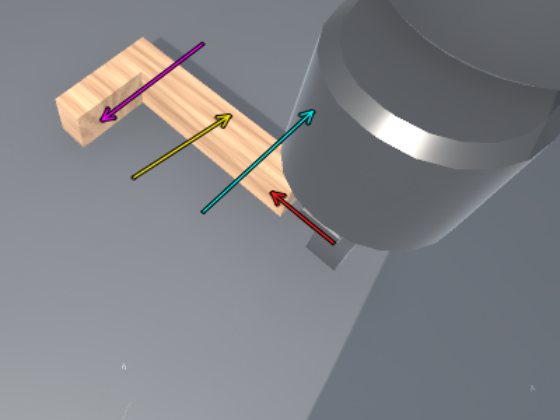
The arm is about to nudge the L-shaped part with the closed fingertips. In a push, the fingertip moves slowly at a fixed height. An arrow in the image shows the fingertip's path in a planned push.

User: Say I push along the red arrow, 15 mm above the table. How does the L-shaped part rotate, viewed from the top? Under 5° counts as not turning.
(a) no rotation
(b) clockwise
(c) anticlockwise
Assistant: a
